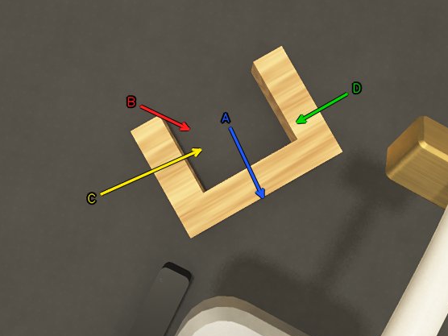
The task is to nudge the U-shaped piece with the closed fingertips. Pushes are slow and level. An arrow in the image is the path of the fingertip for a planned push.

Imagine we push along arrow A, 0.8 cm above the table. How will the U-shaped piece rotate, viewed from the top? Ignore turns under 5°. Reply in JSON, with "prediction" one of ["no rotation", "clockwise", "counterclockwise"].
{"prediction": "no rotation"}
